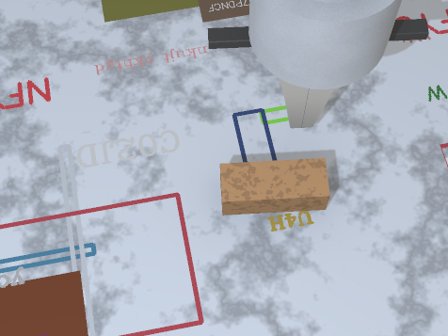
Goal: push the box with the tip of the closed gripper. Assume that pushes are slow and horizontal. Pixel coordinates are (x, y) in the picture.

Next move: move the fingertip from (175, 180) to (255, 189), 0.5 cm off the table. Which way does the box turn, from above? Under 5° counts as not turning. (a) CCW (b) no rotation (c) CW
b
